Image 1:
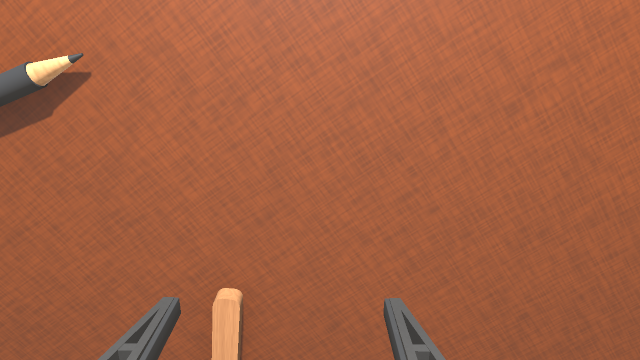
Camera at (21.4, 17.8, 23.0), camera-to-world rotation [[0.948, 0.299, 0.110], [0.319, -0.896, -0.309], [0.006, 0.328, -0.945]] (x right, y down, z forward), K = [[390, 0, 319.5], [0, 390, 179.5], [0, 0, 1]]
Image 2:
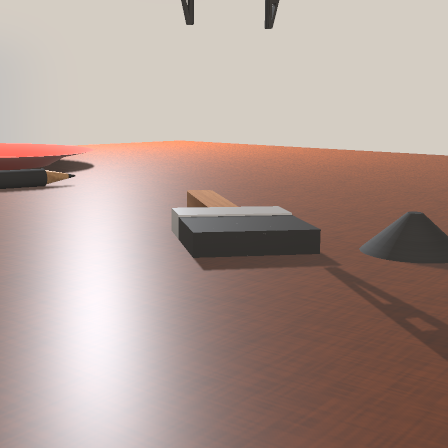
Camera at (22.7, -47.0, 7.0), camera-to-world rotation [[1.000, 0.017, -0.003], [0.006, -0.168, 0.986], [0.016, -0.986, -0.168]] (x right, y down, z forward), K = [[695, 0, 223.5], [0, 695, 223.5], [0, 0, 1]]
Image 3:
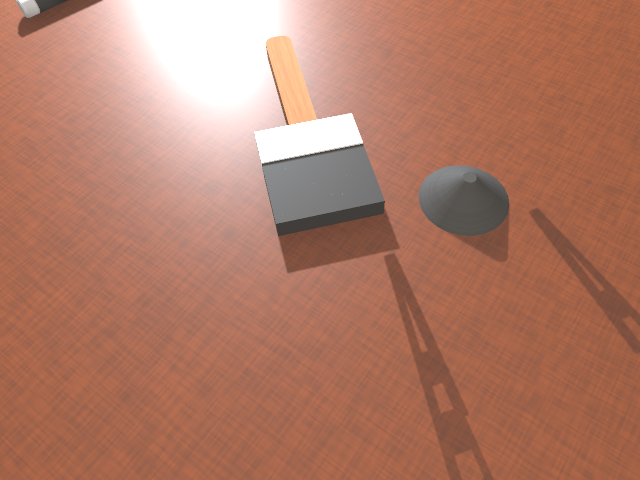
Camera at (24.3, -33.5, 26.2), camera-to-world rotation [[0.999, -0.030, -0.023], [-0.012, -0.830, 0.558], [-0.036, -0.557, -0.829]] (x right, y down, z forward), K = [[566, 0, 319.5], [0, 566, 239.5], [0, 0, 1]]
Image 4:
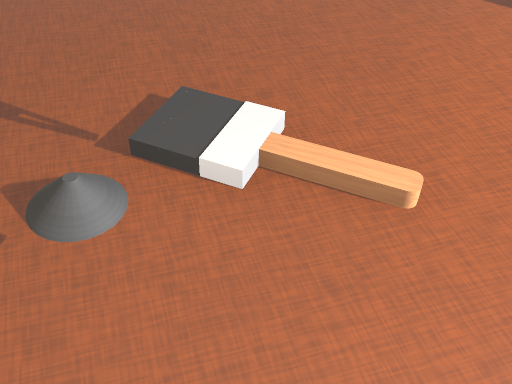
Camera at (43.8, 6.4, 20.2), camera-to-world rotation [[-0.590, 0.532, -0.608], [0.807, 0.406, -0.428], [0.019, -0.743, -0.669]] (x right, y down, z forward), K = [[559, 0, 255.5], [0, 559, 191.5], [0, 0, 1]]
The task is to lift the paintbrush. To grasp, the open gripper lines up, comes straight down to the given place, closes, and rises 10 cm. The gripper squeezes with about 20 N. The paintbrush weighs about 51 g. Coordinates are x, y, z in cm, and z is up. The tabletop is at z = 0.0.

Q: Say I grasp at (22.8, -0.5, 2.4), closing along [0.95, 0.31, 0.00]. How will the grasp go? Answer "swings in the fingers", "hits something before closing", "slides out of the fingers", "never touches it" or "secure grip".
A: never touches it
